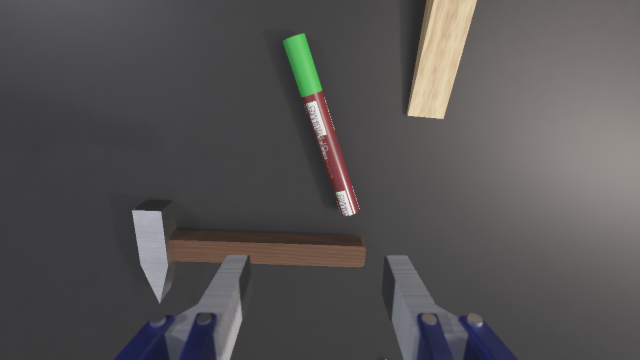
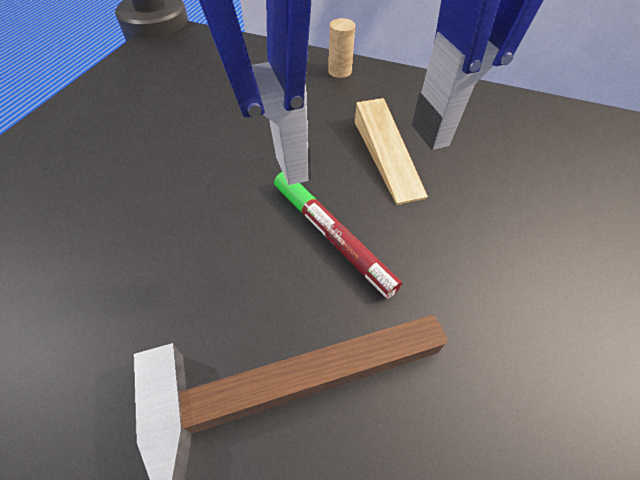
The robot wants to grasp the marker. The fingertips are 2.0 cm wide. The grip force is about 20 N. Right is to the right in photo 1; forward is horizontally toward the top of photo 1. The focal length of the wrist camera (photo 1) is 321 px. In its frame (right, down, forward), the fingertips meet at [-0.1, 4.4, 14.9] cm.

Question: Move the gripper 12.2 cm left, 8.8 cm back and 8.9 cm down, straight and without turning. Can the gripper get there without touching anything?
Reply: Yes
